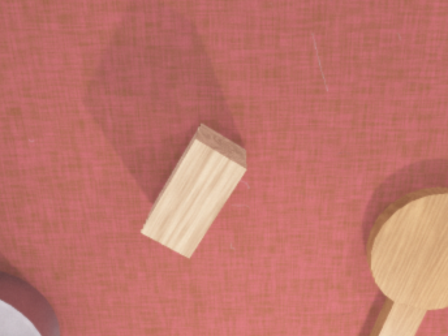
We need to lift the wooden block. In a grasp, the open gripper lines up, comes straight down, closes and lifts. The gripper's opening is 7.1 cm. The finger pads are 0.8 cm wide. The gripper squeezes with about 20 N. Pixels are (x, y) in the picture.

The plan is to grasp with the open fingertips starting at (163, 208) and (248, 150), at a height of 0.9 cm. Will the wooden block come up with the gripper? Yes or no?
No
